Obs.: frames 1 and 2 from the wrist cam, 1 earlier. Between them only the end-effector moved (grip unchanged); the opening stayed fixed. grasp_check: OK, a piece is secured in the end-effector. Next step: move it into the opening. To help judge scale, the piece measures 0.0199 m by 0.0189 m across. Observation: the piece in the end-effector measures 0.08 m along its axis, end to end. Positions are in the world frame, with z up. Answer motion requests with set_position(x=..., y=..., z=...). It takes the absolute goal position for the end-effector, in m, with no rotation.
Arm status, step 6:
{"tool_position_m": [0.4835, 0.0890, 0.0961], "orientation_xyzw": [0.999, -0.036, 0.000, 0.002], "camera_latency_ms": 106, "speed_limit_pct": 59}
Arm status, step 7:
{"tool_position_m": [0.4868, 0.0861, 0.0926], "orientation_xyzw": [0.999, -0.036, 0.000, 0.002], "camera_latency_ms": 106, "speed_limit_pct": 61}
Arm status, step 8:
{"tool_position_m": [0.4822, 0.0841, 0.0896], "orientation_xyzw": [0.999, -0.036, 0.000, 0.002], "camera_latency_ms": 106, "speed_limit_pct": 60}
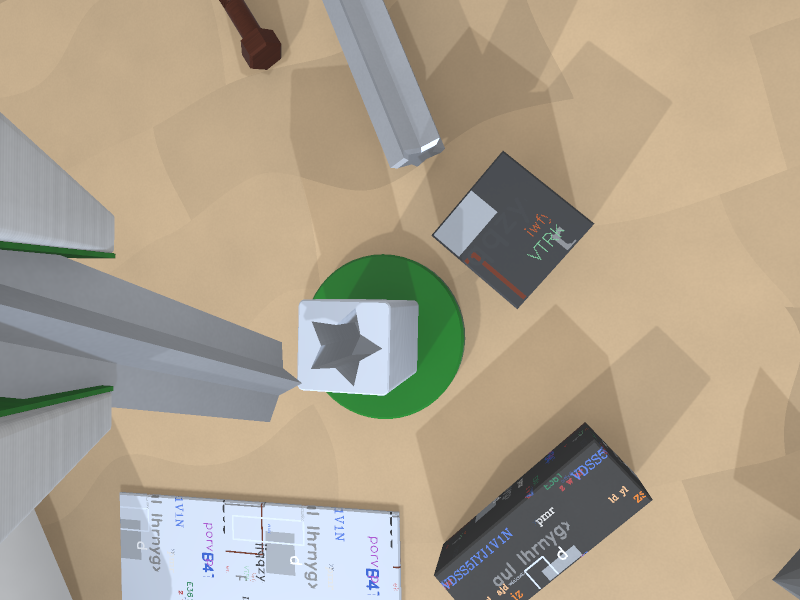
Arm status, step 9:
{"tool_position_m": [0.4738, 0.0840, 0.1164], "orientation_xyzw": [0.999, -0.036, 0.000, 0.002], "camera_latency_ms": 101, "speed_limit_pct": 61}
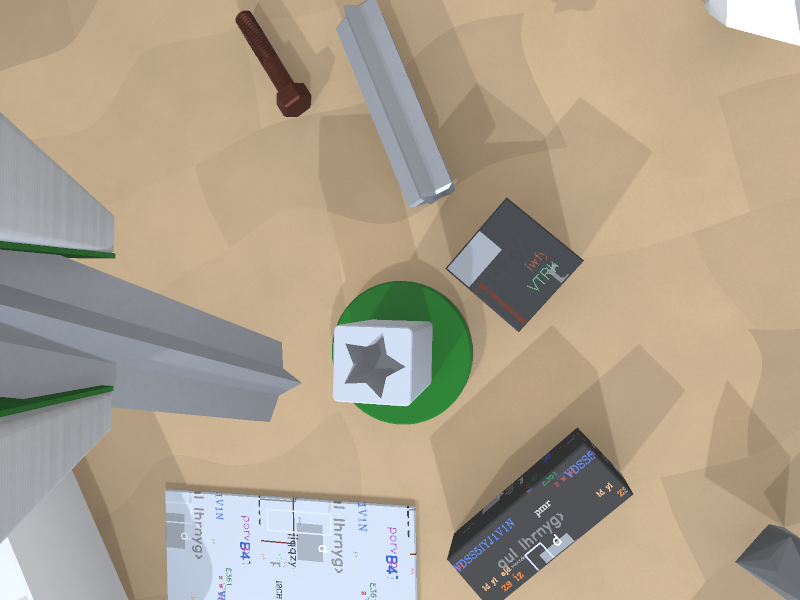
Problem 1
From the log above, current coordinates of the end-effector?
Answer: [0.4738, 0.0840, 0.1164]

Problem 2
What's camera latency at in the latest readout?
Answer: 101 ms

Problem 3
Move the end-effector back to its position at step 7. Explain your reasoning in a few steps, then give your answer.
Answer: Now at [0.4738, 0.0840, 0.1164]
Move by [0.0130, 0.0021, -0.0238]
x: 0.4738 + 0.0130 = 0.4868
y: 0.0840 + 0.0021 = 0.0861
z: 0.1164 - 0.0238 = 0.0926
Answer: set_position(x=0.4868, y=0.0861, z=0.0926)
